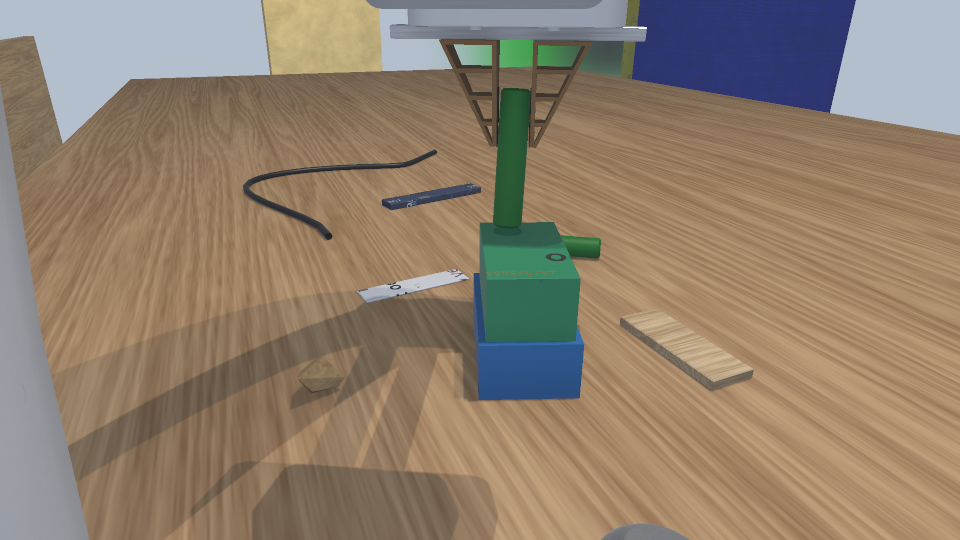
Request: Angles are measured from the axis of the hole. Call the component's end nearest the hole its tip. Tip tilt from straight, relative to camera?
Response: 10° toward the camera.
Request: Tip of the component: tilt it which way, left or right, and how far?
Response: 2° to the right
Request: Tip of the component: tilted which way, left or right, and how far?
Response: 2° to the left
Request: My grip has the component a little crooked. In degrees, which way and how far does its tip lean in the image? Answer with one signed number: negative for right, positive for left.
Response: 2°
